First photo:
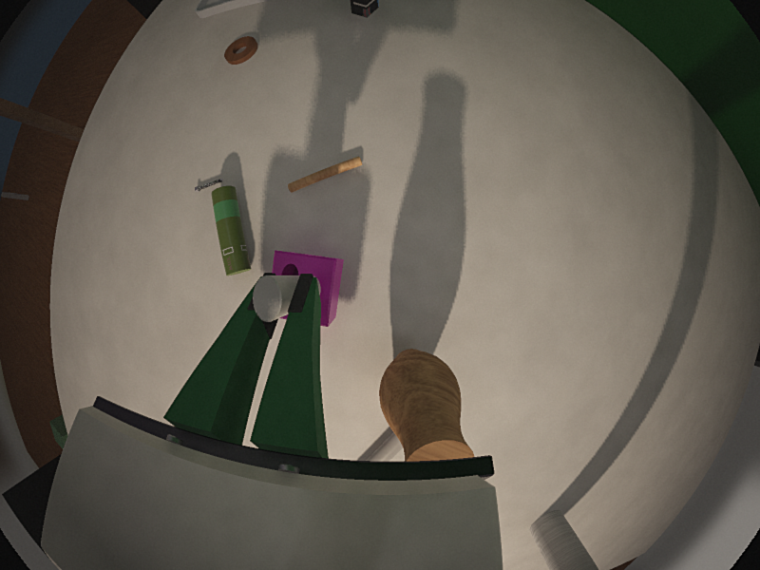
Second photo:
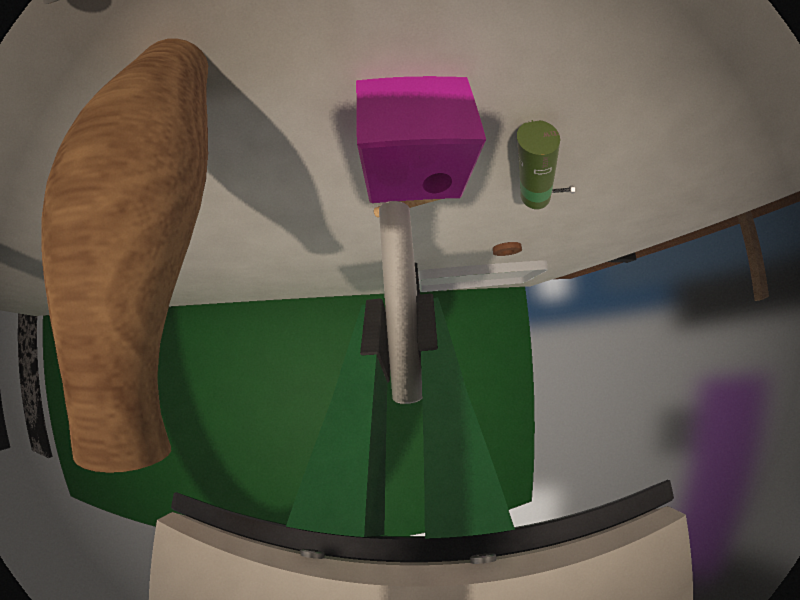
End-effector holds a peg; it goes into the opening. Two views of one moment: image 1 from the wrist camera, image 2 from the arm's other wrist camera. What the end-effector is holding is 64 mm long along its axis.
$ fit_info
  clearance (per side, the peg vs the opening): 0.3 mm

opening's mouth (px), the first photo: (289, 276)
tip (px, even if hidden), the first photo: (311, 289)
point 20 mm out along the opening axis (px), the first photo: (278, 278)
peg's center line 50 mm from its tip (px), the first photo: (280, 296)
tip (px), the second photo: (394, 208)
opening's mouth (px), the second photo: (437, 183)
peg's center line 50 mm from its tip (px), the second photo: (405, 356)
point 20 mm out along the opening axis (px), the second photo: (444, 233)
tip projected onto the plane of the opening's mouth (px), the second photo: (391, 181)
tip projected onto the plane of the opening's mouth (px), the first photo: (316, 287)
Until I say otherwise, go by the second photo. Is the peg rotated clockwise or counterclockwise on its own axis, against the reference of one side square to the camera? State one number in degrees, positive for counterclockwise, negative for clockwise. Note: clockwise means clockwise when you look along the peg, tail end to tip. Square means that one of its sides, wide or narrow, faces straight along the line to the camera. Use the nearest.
6
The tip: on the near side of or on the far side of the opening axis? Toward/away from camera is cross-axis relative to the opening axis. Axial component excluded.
near side
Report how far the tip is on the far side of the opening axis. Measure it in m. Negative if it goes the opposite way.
-0.006
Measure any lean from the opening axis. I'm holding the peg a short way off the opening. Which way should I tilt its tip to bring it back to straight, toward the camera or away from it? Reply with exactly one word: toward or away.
away
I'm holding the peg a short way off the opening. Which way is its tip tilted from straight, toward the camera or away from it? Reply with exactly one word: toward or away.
toward
